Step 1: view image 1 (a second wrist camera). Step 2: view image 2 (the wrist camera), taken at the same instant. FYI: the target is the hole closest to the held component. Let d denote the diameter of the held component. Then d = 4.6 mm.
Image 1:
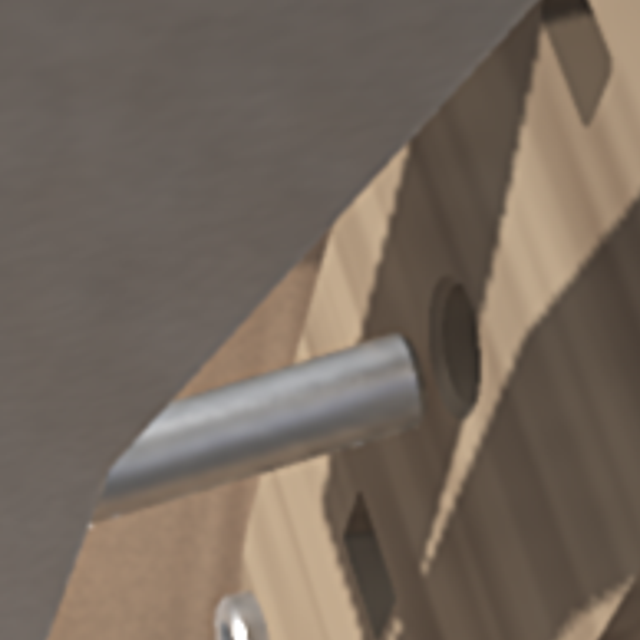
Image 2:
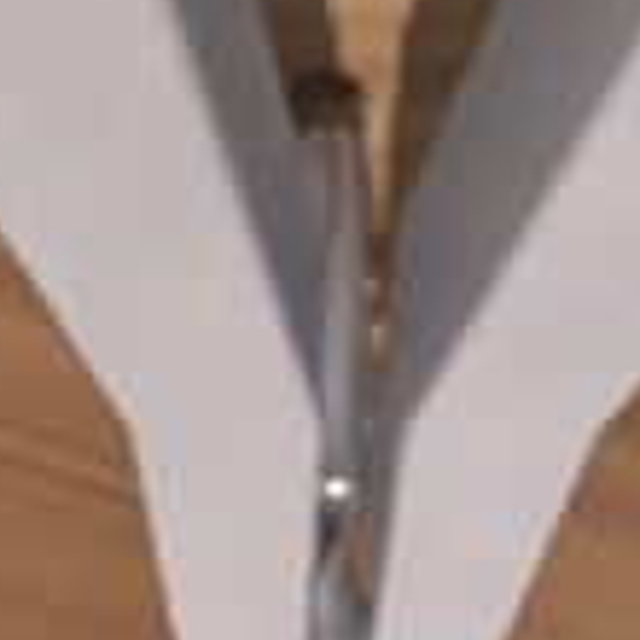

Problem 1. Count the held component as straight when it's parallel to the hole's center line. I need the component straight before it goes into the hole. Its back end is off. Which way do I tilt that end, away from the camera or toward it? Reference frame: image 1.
Toward the camera.
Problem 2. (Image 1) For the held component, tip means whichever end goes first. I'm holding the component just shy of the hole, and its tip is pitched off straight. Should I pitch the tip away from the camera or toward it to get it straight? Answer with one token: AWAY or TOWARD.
AWAY
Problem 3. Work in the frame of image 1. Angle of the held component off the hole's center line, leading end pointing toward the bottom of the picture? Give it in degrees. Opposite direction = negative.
-5
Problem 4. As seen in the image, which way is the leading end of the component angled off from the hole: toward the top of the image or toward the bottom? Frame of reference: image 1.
top
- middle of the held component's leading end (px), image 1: [415, 377]
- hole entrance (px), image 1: [454, 348]
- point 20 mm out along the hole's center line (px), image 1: [41, 434]
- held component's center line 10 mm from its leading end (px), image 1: [209, 440]
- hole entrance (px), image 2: [323, 107]
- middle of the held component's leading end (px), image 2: [331, 139]
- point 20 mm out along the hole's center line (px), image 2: [327, 367]
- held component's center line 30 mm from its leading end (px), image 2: [338, 568]
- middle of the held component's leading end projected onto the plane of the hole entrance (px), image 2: [330, 116]
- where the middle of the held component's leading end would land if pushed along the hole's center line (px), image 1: [453, 369]
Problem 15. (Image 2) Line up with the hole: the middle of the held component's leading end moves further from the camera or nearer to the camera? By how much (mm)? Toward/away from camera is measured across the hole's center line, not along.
nearer, 1.0 mm
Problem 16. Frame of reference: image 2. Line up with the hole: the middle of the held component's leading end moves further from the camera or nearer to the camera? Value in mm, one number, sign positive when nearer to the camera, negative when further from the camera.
1.0
